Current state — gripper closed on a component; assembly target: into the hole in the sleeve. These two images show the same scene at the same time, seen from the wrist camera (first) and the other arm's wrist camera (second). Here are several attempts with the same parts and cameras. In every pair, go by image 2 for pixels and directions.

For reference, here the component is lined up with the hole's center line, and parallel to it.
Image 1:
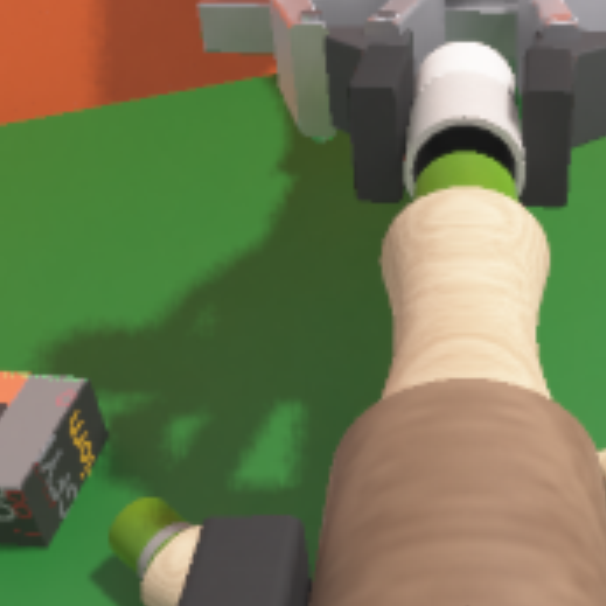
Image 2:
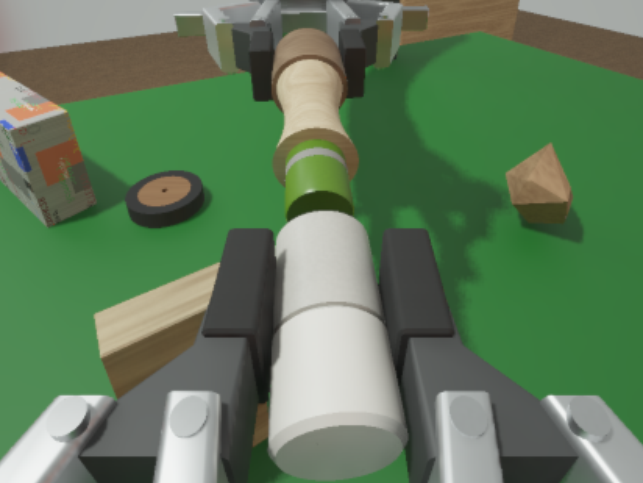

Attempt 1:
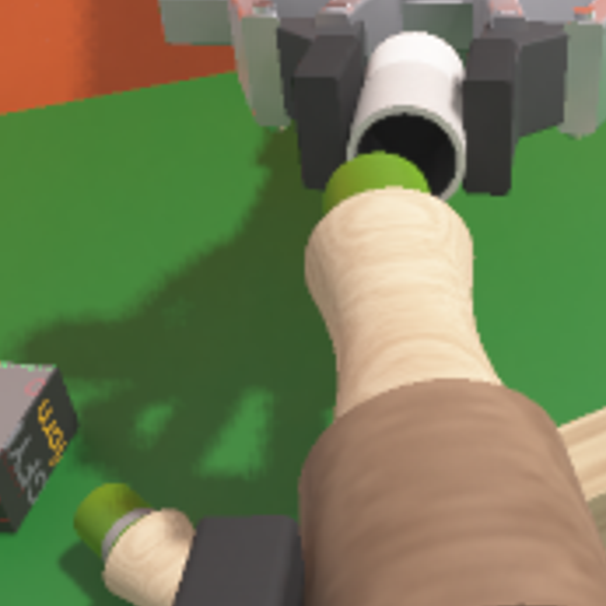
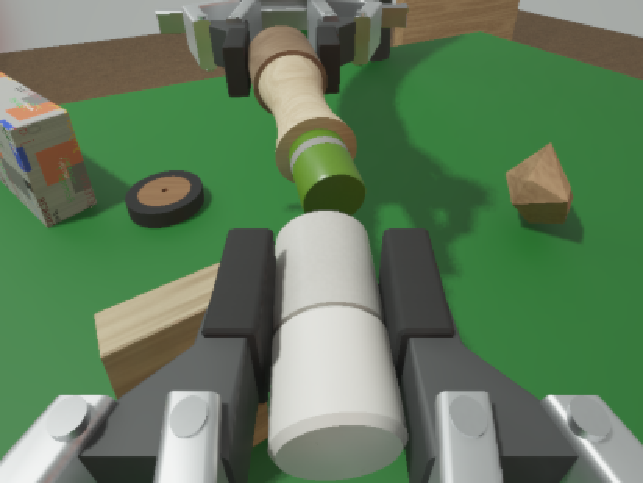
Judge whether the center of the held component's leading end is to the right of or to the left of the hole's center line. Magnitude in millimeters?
Right, 4.0 mm
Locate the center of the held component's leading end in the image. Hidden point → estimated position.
(334, 199)

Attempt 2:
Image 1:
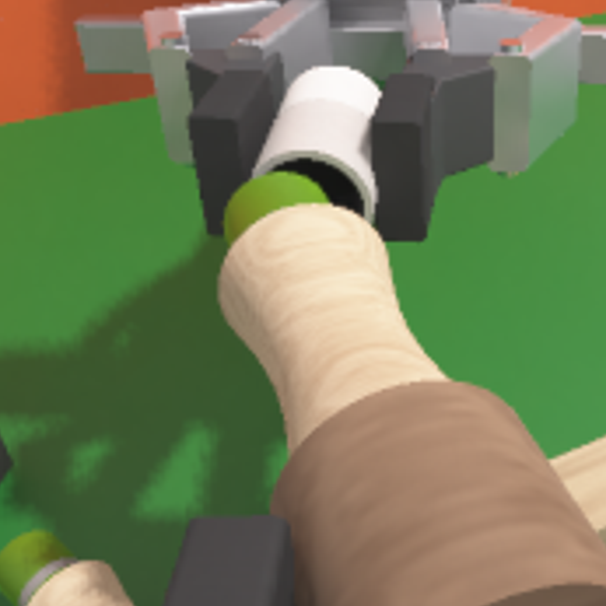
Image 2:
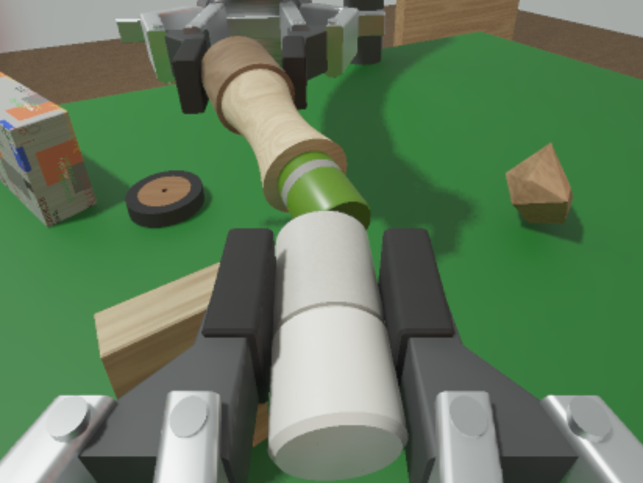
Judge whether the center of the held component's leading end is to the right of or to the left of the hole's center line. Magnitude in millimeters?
Right, 4.6 mm
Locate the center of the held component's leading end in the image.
(340, 229)

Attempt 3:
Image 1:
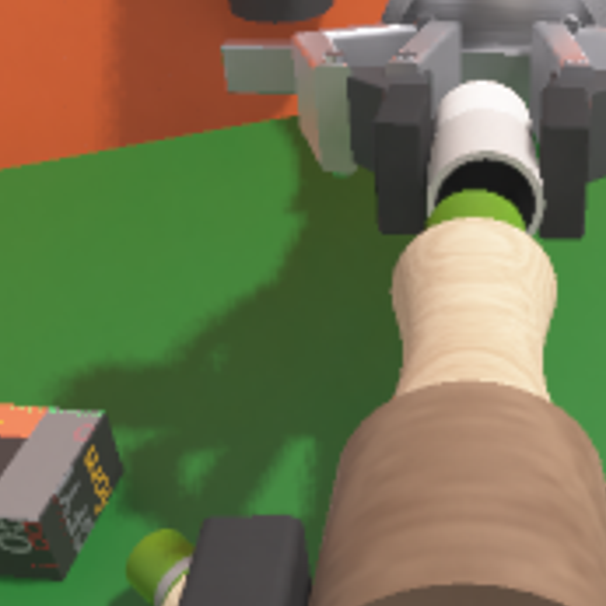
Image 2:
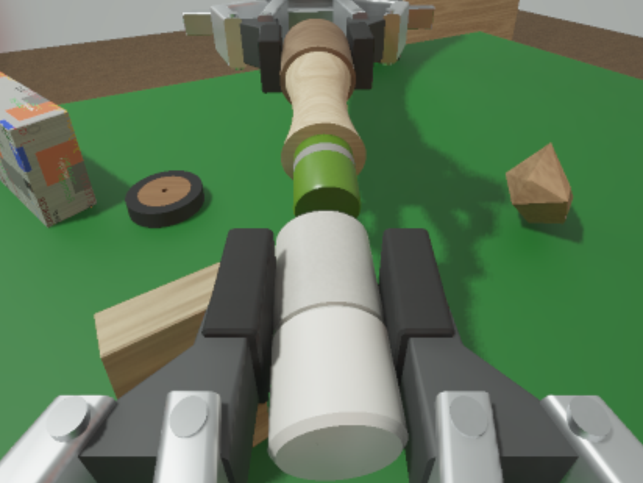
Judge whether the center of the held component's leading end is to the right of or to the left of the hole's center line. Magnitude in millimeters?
Right, 1.9 mm
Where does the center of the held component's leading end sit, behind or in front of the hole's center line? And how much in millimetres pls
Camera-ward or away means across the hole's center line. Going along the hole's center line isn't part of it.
Behind, 0.5 mm
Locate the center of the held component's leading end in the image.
(327, 210)
